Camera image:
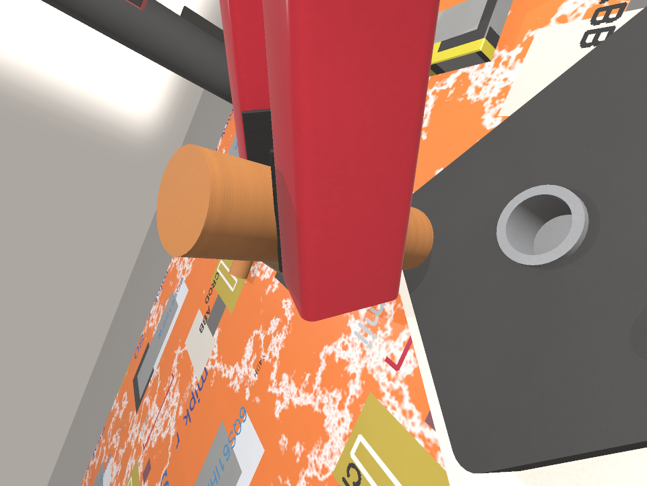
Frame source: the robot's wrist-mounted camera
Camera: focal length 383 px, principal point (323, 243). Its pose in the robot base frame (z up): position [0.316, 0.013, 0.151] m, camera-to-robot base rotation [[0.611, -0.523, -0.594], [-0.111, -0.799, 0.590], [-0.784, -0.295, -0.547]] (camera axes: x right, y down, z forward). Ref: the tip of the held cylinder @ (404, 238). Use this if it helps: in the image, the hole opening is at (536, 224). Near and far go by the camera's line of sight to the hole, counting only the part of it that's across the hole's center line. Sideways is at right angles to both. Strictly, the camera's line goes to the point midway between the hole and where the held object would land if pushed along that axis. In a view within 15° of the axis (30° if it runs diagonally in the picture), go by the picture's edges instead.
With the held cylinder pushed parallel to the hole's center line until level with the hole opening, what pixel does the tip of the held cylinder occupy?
(480, 272)

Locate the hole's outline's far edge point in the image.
(511, 212)

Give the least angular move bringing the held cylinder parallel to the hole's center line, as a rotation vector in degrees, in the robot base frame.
[-16, -3, 0]

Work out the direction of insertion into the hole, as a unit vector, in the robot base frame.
[0.00, 0.00, -1.00]

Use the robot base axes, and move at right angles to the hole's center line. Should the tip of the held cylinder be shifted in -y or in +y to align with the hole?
+y

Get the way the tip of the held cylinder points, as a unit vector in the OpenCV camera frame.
[0.69, 0.08, 0.72]

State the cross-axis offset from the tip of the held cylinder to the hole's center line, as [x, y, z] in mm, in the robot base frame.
[22.0, 4.8, 0.0]

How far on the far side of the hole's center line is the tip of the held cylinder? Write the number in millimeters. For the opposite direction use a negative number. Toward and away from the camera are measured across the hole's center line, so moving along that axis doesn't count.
+7.1

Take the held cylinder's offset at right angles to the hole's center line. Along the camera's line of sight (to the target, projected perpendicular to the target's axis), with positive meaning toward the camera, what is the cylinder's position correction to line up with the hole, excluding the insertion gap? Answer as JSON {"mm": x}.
{"mm": 7.1}

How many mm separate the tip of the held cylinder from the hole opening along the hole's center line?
37.5 mm

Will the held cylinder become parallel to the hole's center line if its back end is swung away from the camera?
Yes

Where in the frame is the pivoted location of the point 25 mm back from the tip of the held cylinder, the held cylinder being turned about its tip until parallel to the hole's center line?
(335, 206)

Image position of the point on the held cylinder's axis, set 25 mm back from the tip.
(345, 228)

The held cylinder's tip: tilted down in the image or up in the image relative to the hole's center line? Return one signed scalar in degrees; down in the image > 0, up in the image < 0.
-6

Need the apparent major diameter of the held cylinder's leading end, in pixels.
63

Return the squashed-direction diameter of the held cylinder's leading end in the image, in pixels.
54

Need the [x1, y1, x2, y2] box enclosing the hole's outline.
[505, 194, 572, 254]

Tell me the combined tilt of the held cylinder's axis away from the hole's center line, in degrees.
17
